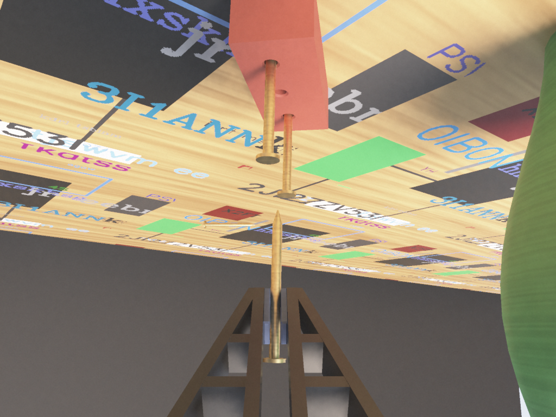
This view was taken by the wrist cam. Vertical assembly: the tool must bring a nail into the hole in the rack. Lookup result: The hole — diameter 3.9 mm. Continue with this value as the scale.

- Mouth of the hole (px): (280, 93)
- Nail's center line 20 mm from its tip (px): (276, 275)
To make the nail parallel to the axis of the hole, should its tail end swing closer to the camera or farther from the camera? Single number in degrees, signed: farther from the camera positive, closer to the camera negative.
0
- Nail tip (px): (277, 210)
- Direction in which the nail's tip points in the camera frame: [0.03, -0.97, 0.25]
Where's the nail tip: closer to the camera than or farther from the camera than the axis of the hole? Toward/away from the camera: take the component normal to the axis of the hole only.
Farther
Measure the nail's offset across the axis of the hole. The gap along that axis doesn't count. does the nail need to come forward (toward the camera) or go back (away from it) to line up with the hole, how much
forward, 1.6 mm
